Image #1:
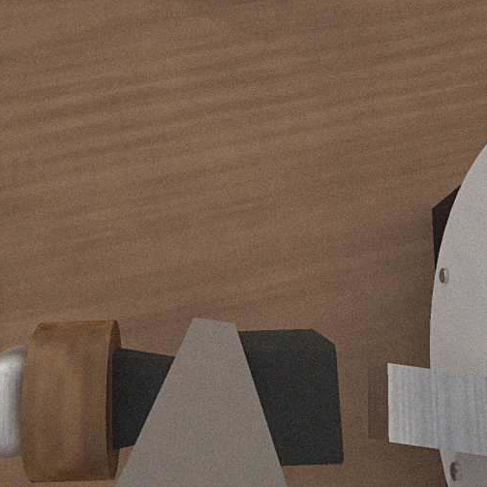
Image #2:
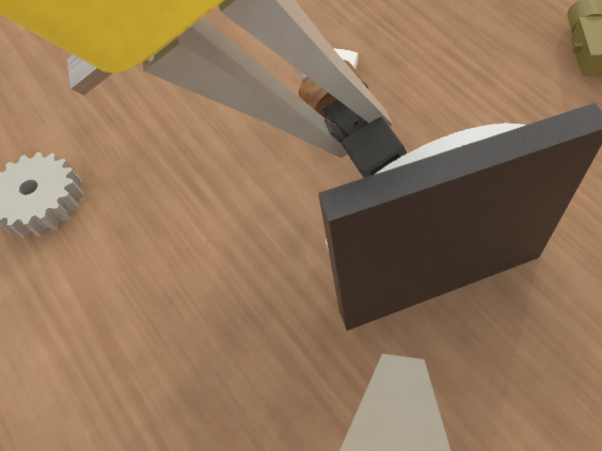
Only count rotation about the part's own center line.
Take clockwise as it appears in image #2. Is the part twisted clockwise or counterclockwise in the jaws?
Clockwise
